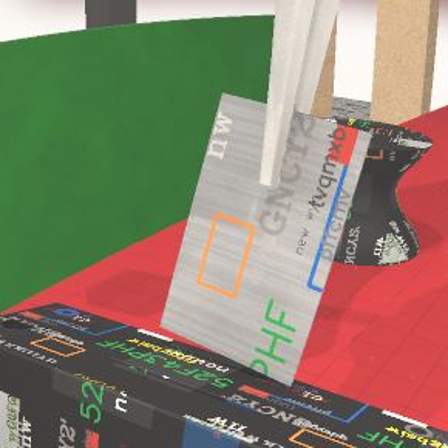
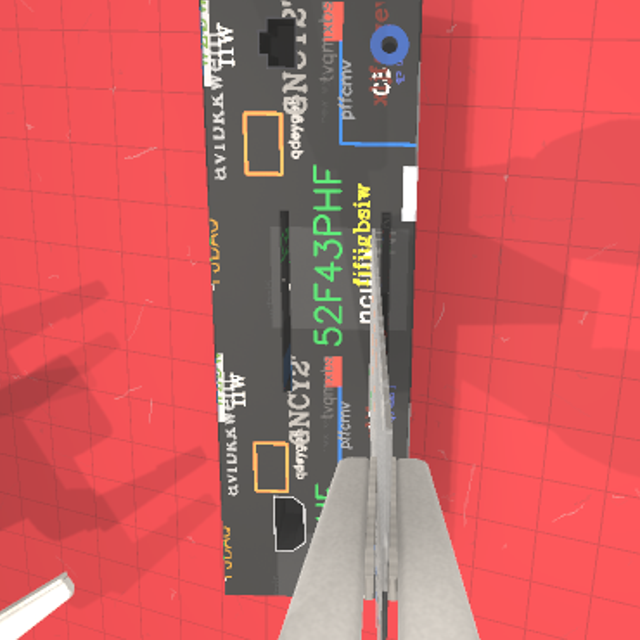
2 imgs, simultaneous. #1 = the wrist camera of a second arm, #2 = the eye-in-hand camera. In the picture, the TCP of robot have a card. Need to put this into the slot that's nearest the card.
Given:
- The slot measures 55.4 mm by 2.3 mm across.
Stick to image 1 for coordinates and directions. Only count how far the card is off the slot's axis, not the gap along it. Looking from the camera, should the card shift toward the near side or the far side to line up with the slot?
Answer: Far side

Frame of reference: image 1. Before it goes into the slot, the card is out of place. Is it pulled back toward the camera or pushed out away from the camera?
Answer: Pulled back

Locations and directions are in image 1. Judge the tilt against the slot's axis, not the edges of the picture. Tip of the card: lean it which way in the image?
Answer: Right

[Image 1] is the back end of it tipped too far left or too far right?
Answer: right
